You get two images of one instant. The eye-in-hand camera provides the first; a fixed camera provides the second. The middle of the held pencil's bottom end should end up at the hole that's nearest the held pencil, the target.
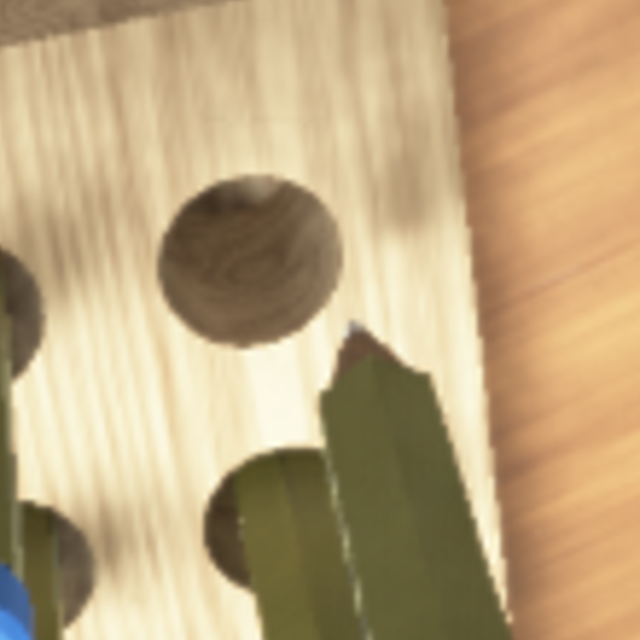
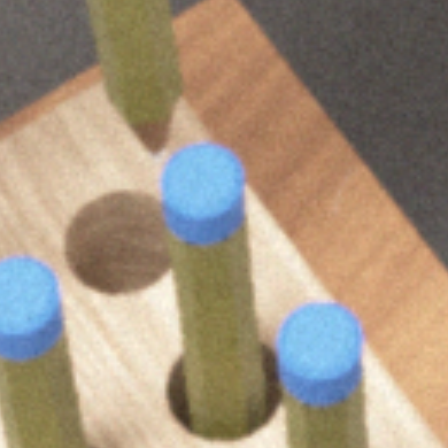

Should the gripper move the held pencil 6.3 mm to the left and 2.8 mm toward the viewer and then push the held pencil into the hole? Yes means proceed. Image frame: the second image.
Yes. It's already straight, so go ahead.
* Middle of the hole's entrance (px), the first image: (250, 262)
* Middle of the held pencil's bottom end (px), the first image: (353, 324)
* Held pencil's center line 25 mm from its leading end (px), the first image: (389, 460)
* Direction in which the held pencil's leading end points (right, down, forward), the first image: [0.03, -0.55, 0.83]
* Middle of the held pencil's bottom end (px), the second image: (158, 161)
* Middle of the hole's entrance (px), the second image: (122, 242)
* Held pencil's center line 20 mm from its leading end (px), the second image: (143, 81)
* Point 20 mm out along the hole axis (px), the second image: (111, 170)
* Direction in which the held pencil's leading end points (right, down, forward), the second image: [0.00, 0.66, 0.75]
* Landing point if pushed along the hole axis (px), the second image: (166, 215)
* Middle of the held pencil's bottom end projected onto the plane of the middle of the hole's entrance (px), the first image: (331, 247)
